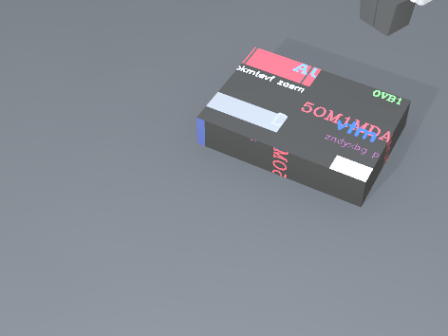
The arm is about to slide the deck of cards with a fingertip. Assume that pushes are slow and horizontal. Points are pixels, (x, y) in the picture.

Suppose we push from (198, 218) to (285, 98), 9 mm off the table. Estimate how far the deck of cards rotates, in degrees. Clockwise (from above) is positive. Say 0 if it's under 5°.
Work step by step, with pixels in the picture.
In the picture, it goes mostly up.
The center of mass is at (304, 121).
The push's line passes left of the center of mass.
Pushing up, left of the center of mass, turns it clockwise.
Answer: 38
